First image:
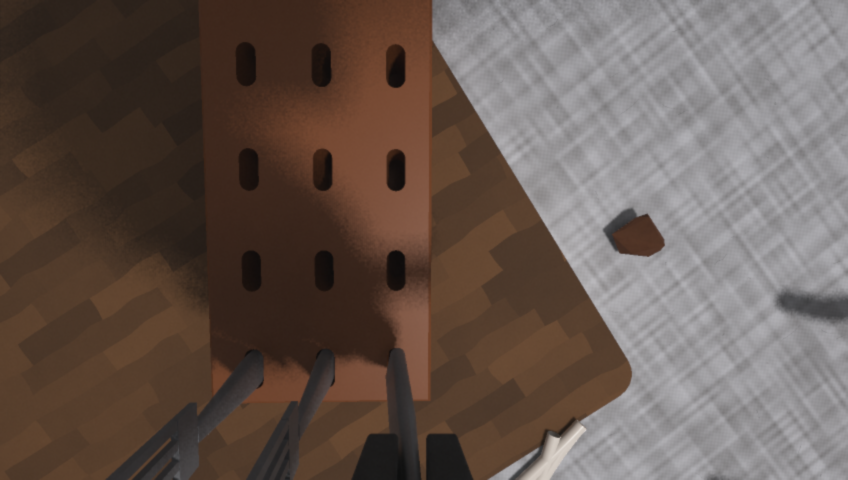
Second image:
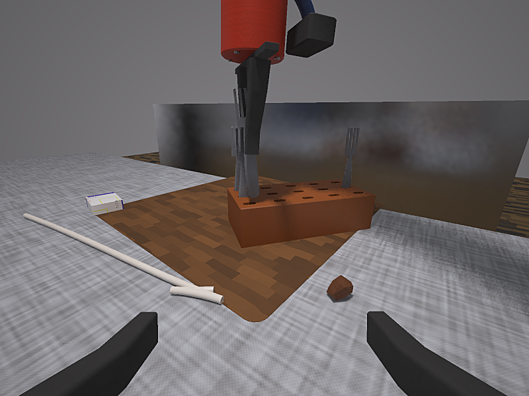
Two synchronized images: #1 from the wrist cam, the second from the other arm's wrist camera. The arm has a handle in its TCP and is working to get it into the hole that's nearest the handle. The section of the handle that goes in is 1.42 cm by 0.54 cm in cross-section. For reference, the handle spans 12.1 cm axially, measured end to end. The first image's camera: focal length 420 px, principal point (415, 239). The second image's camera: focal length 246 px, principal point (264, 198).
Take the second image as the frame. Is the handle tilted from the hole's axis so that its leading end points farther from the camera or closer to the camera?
farther
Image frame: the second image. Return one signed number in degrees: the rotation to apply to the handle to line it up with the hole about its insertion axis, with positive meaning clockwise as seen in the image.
-12
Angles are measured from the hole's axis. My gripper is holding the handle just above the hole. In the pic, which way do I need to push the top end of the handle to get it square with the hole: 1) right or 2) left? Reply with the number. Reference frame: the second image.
1
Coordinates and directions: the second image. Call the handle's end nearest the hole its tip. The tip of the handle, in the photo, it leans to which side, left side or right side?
right
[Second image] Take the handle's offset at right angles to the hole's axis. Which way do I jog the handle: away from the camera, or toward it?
toward
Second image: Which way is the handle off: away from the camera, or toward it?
away
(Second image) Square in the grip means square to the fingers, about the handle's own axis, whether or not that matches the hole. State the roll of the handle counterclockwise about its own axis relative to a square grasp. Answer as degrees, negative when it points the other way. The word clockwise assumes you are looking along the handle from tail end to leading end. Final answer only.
-12
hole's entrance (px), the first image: (396, 367)
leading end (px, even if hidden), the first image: (394, 360)
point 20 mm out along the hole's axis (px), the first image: (395, 389)
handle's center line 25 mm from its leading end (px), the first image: (399, 396)
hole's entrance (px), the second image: (249, 203)
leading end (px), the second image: (254, 197)
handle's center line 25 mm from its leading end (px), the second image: (252, 177)
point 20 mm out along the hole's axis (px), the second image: (249, 187)
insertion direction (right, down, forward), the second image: [-0.01, 0.94, 0.33]
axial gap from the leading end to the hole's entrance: 7 mm
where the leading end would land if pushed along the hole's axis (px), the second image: (254, 202)
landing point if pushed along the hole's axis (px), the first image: (394, 353)
